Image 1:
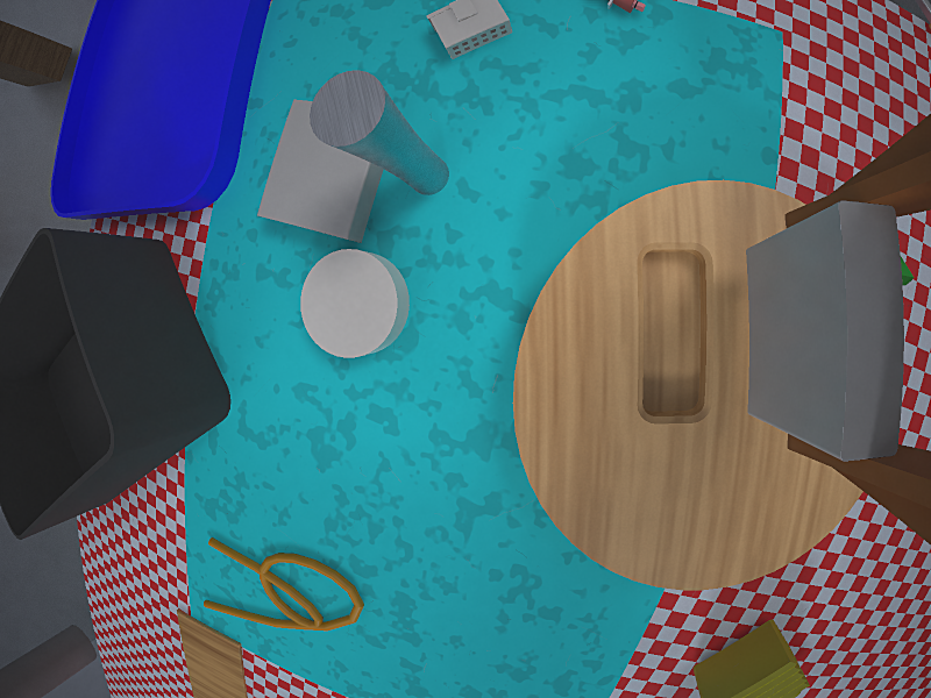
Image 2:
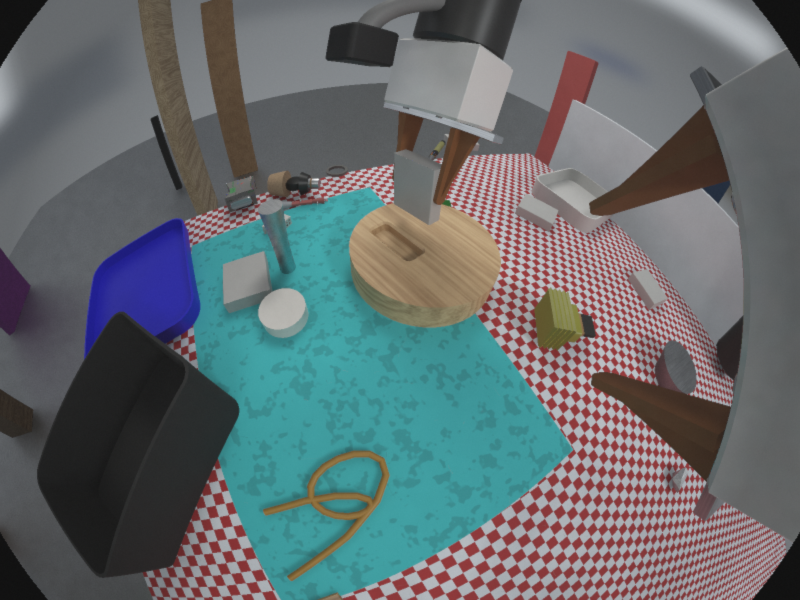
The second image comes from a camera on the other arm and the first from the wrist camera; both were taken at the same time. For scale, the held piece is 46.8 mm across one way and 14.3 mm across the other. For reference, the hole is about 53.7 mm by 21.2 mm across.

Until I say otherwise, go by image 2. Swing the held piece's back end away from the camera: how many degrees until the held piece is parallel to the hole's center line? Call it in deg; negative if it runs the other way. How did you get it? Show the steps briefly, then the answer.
If it were straight, the held piece would be seen about 54° from end-on
It's seen about 57° from end-on
Its back end leans 57 - 54 = 3° farther from the camera, so its leading end points closer to the camera
Final answer: -3

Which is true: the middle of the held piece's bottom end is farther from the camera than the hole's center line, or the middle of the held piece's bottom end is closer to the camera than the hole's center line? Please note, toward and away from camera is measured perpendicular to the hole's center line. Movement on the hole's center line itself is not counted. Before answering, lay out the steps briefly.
Image 2: leading end at (415, 211), hole at (396, 239)
Image 1: leading end at (771, 331), hole at (676, 334)
Let g be the gap along the axis, d the offset away from image 2's camera, and s the offset to the right in image 2
s ≈ 14.9 mm
In image 2 it looks 28.1 mm out along the axis: 0.75 g + 0.66 d - 0.02 s = 28.1
In image 1 it looks -8.9 mm across the axis (down is positive): -0.86 d + 0.5 s = -8.9
Solving: g = 21.1 mm, d = 19.0 mm
Final answer: Farther

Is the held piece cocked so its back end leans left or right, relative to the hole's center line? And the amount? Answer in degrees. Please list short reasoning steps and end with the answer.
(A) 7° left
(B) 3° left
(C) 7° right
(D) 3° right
Leading end at (415, 211)
50 mm back along its center line: (419, 162)
If it were straight, that would be at (422, 163)
The difference has a component of 2.9 px left
At about 1.22 px/mm, that's 2.9 / 1.22 = 2.4 mm
Its back end leans asin(2.4 / 50) = 3° that way, so its leading end points right
Final answer: B

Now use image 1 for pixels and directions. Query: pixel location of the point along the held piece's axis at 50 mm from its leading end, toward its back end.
(868, 330)

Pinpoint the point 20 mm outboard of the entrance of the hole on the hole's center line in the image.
(692, 338)

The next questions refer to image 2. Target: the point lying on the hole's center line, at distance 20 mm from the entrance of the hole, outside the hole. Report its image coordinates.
(397, 223)

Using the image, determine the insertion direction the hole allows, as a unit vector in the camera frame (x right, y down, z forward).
[-0.07, 0.59, 0.80]

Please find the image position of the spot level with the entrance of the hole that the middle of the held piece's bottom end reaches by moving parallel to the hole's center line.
(413, 228)

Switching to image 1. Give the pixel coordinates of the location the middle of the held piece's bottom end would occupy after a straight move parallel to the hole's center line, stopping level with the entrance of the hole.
(746, 327)
